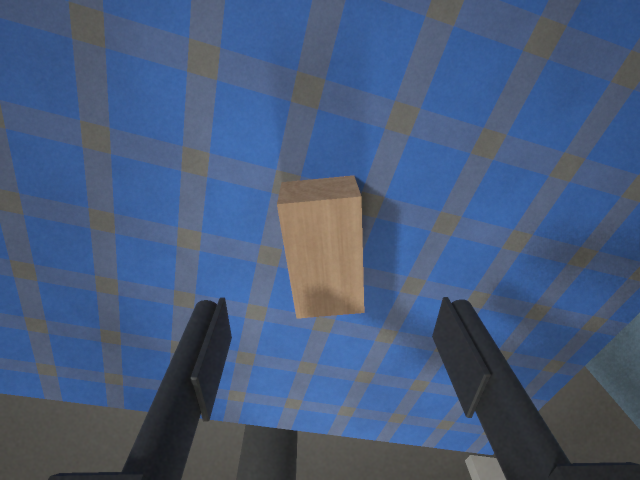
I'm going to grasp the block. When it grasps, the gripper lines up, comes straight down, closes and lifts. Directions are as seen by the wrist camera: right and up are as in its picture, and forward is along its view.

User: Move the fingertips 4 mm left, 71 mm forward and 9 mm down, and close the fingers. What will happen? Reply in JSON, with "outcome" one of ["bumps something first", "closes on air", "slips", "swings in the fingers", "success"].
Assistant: {"outcome": "success"}
